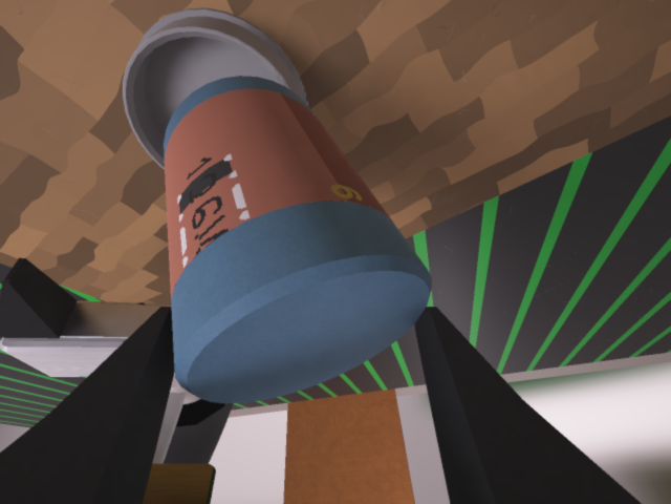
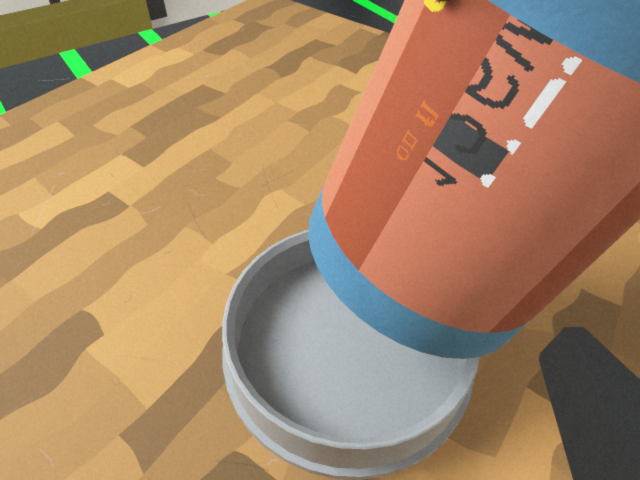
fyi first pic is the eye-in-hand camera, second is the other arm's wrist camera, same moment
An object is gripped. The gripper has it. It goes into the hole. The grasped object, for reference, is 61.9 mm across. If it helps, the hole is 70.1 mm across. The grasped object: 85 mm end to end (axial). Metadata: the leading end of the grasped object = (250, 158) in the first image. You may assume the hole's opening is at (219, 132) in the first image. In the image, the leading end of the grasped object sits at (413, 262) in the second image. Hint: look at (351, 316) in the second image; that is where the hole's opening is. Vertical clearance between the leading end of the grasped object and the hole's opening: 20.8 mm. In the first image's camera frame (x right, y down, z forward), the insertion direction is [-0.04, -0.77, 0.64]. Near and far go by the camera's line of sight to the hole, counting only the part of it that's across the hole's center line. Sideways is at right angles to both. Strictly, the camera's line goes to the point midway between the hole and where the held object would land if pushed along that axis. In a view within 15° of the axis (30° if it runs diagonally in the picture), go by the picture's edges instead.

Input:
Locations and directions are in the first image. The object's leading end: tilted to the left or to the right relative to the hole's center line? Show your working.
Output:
Leading end at (250, 158)
50 mm back along its center line: (282, 244)
If it were straight, that would be at (227, 250)
The difference has a component of 48.5 px to the right
At about 3.34 px/mm, that's 48.5 / 3.34 = 14.5 mm
Its tail end leans asin(14.5 / 50) = 17° that way, so its leading end points to the left
Answer: left
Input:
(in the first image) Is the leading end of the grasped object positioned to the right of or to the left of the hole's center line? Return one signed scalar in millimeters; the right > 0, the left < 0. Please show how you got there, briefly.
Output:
Leading end at (250, 158), hole at (219, 132)
Gap along the axis ≈ 20.8 mm
Pushed straight in, it lands at (256, 132)
Its miss has a component of 35.2 px to the right
Scale that way ≈ 2.41 px/mm
Offset = 35.2 / 2.41 = 14.6 mm
Answer: 14.6
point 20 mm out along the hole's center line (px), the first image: (209, 156)
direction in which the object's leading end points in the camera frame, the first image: [-0.36, -0.73, 0.58]
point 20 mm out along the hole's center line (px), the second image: (356, 275)
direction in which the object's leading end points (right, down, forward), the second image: [-0.33, 0.68, 0.65]
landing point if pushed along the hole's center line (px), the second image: (402, 305)
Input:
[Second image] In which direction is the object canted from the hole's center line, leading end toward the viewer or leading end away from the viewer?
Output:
toward
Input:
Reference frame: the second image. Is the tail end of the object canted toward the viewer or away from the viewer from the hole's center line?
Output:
away
